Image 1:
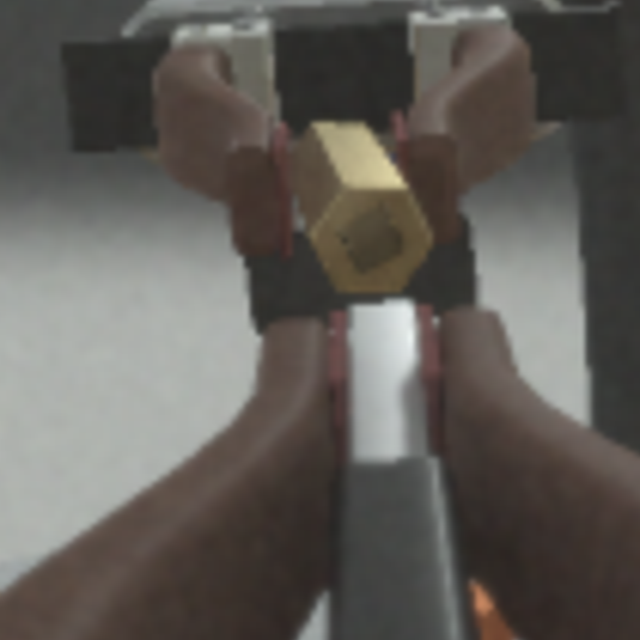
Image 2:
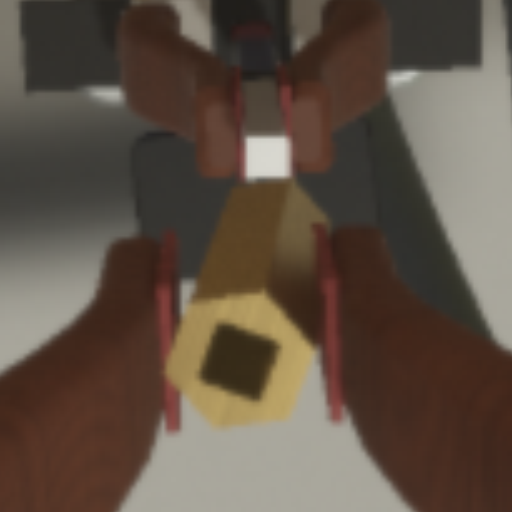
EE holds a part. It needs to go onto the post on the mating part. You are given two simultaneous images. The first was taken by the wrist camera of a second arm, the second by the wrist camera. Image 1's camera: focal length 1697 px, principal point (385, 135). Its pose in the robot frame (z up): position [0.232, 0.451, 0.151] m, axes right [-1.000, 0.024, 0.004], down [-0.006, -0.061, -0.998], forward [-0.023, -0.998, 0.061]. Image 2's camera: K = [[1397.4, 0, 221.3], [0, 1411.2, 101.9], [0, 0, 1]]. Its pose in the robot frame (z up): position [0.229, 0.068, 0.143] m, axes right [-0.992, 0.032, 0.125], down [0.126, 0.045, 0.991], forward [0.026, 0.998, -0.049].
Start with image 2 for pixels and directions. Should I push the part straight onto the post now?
No. Swing the part's back end 6° to the right, pivoting on its leading end. Twist it 22° anticlockwise, as seen from its back end. Move the part 1.5 mm toward the top of the picture. Then guide it straight on.
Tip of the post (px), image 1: (382, 333)
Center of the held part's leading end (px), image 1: (372, 239)
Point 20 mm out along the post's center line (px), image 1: (379, 280)
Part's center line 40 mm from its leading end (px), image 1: (337, 172)
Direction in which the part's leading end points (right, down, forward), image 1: [0.13, 0.18, -0.97]
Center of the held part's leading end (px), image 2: (271, 231)
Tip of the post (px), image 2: (267, 157)
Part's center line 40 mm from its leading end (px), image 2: (241, 351)
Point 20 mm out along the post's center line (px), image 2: (271, 192)
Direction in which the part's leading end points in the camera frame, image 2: [0.11, -0.21, 0.97]
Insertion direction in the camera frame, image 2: [0.00, -0.20, 0.98]
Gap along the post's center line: 32.7 mm
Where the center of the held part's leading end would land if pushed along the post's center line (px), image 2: (264, 167)
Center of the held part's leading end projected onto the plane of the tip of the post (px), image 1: (376, 319)
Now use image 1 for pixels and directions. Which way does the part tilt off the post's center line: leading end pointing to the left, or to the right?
Right
